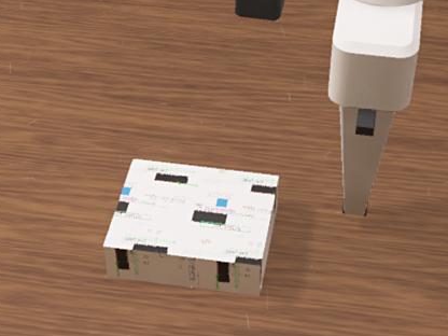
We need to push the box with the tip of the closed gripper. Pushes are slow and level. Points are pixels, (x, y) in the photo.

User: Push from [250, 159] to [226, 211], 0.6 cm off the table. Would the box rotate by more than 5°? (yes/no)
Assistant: yes
